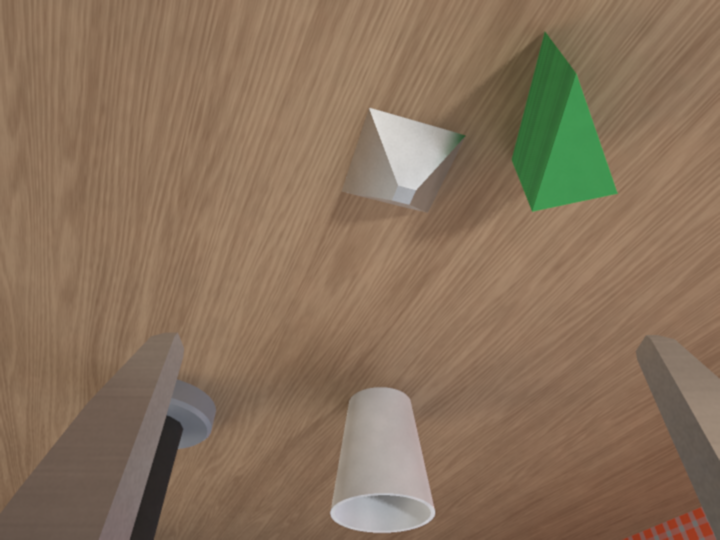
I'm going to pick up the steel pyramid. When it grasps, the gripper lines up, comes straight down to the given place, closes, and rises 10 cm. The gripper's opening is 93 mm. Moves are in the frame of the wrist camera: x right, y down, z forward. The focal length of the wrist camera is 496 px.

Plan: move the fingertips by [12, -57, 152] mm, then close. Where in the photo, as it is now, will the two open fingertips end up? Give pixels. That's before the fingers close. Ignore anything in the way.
[312, 185] and [495, 186]

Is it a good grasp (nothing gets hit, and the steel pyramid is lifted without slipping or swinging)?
No
